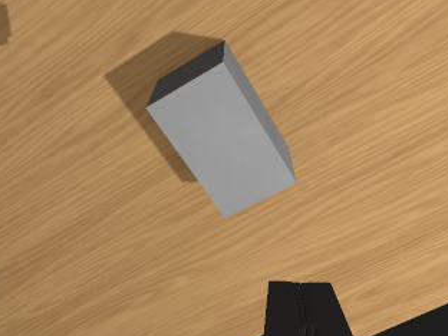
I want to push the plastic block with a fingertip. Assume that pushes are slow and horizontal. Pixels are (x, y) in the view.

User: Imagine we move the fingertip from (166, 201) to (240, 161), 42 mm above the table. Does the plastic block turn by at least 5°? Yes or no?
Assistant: Yes
